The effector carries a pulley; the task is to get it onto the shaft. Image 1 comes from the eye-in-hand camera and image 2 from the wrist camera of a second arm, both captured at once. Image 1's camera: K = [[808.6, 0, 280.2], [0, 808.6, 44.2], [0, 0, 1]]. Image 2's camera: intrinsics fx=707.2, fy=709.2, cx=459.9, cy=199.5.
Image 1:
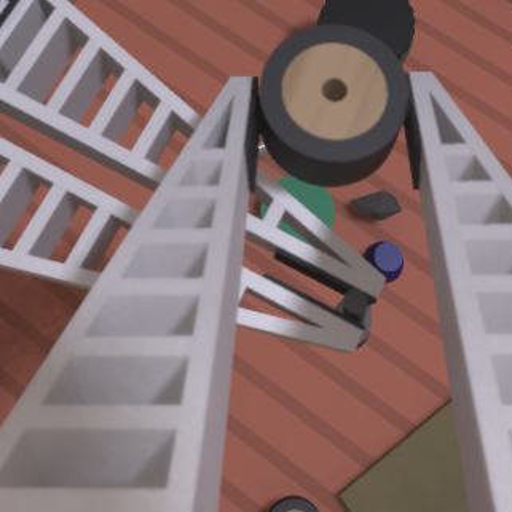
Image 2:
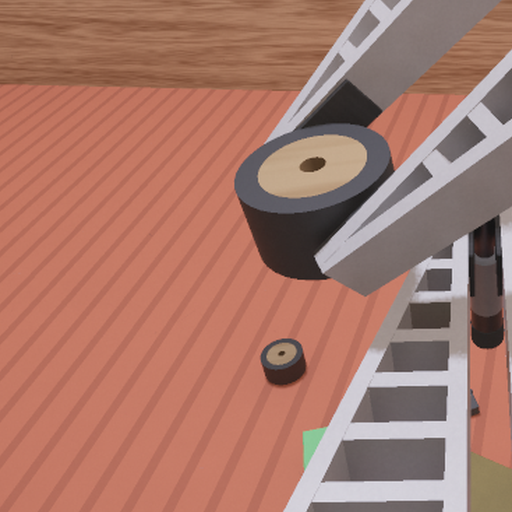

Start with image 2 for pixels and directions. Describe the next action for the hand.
Swing the pulley's tail end 4 degrees right and 4 degrees closer to the camera, pivoting on its leading end. Move the pulley 34.2 mm right and 16.8 mm farther from the camera. Then guide it straight on.
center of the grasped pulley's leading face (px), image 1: x=328, y=121
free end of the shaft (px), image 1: x=355, y=301
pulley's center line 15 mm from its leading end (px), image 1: x=333, y=94
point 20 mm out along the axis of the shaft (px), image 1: x=358, y=285
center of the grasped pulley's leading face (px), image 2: x=332, y=232
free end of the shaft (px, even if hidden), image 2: x=482, y=177
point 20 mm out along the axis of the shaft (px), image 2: x=480, y=104
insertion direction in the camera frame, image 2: [0.04, 0.76, 0.65]
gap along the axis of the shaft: 3.6 mm
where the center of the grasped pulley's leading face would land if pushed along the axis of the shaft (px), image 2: x=335, y=244
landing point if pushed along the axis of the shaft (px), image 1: x=328, y=127
